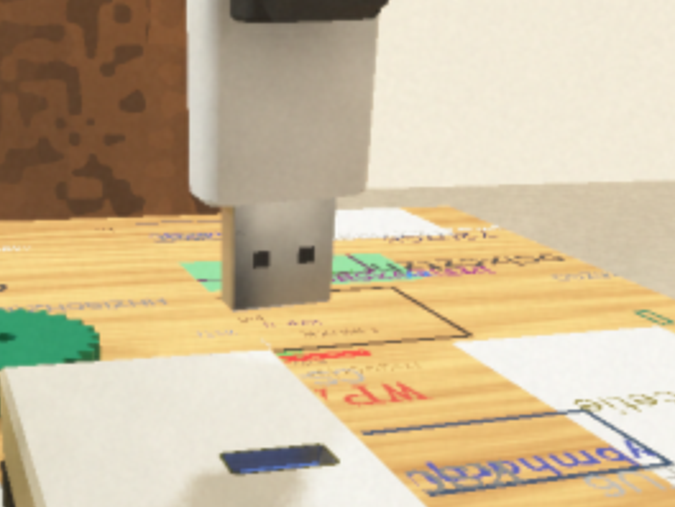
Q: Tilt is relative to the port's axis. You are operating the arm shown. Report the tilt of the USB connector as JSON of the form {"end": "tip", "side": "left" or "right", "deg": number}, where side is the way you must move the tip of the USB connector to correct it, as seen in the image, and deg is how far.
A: {"end": "tip", "side": "left", "deg": 3}
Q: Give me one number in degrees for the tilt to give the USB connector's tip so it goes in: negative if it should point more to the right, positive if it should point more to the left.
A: +3°
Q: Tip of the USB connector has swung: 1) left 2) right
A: 2
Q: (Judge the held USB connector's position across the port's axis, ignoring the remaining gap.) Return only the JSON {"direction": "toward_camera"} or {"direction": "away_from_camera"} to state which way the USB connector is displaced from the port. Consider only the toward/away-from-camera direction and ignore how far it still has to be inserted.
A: {"direction": "away_from_camera"}
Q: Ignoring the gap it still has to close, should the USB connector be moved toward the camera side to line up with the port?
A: Yes
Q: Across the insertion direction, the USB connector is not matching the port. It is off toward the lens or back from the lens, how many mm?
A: Back from the lens, 8.9 mm.
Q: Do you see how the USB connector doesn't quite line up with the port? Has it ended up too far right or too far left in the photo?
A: It's ended up too far left.
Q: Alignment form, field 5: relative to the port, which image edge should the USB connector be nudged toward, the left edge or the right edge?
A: Right edge
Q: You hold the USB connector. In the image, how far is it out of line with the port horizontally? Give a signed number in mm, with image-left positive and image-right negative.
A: +1.9 mm
